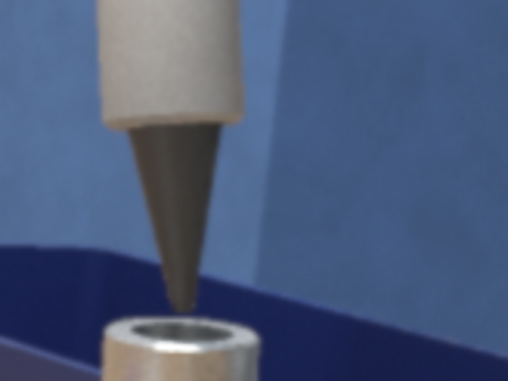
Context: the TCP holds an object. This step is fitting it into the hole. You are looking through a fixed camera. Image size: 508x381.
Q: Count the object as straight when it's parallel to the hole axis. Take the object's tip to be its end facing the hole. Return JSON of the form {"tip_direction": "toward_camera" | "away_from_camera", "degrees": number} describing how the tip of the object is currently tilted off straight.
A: {"tip_direction": "toward_camera", "degrees": 10}
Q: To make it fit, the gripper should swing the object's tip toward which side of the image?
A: Left
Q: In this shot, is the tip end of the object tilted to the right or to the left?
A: It's tilted to the right.
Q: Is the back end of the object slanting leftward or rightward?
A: It slants leftward.
